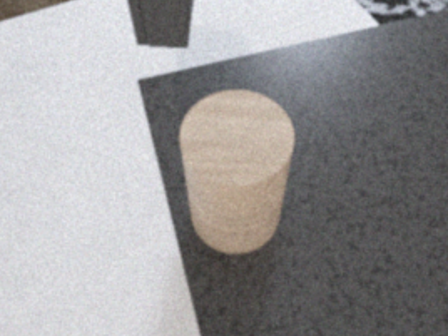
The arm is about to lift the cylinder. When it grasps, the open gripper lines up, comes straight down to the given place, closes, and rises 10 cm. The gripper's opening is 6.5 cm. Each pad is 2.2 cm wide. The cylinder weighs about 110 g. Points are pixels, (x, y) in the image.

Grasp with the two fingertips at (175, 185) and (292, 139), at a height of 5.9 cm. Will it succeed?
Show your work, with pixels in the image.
Way in: clear.
The fingers overlap it by 2.4 cm from their tips.
Width at the pads: 5.2 cm
Once gripped, the pads press on it head-on.
Weight: about 110 g
Center of mass: (236, 177), 0.0 cm horizontally from the middle of where it's gripped
The pads can hold that.
Answer: Yes
